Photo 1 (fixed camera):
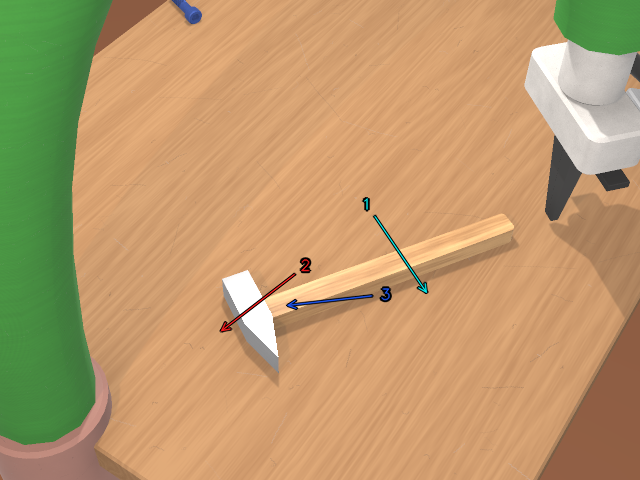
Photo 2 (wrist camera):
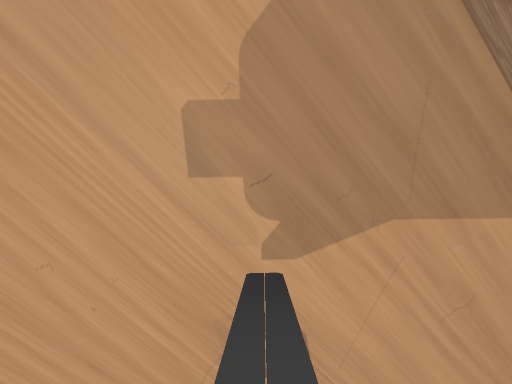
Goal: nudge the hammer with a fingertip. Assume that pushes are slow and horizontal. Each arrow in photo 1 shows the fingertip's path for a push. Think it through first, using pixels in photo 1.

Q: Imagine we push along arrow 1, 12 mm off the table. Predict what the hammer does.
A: Center of mass: (273, 307)
Path: (374, 216) to (426, 292)
Looking along the push, its line passes 111 mm left of the center of mass.
Pushing on the left turns it clockwise.
Answer: It slides, and turns clockwise by about 20° (seen from above).
